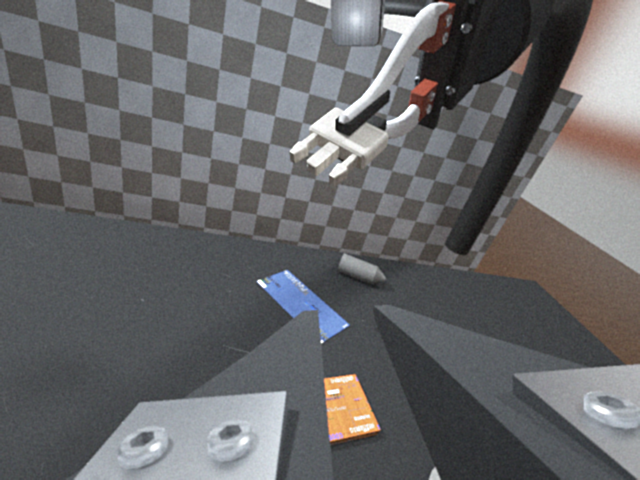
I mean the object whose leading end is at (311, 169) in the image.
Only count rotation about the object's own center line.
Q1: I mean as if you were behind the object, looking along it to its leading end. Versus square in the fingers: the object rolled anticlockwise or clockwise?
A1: anticlockwise
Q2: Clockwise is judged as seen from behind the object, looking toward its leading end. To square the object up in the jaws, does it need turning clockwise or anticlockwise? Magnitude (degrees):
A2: 5° clockwise
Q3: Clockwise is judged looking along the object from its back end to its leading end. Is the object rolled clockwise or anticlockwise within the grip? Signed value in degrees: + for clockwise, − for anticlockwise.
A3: -5
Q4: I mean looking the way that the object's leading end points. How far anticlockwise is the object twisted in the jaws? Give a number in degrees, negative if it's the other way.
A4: +5
